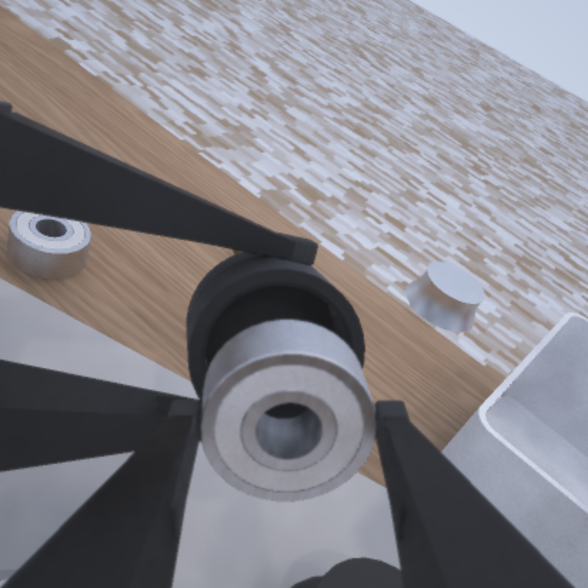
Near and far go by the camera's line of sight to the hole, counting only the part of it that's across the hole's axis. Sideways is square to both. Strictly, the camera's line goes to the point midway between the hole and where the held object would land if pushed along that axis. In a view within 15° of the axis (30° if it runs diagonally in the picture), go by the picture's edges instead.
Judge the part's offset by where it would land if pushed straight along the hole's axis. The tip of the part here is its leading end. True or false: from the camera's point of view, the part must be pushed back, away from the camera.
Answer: False
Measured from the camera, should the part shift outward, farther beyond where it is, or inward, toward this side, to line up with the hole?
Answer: Inward
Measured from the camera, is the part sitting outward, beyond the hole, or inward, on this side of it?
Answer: Outward
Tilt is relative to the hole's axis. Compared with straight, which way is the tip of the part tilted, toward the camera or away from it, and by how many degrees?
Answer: Toward the camera, 5°
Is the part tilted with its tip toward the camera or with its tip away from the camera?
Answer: It's tilted 5° with its tip toward the camera.
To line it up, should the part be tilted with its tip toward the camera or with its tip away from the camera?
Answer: Tilt it 5° with its tip away from the camera.
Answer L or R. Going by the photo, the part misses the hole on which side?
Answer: L
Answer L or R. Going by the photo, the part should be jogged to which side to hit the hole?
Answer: R
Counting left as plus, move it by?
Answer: -2.1 mm
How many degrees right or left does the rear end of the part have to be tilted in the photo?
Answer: 8° right.
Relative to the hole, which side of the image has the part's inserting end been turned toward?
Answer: Right
